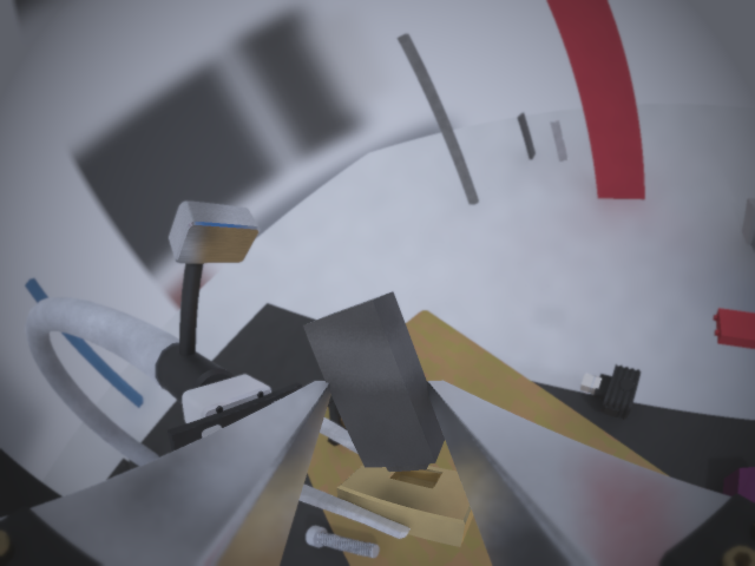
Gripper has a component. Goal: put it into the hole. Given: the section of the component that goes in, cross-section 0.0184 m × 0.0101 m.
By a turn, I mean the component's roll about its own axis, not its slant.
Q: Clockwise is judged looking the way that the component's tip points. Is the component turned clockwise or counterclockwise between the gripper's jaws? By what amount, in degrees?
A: 26° clockwise
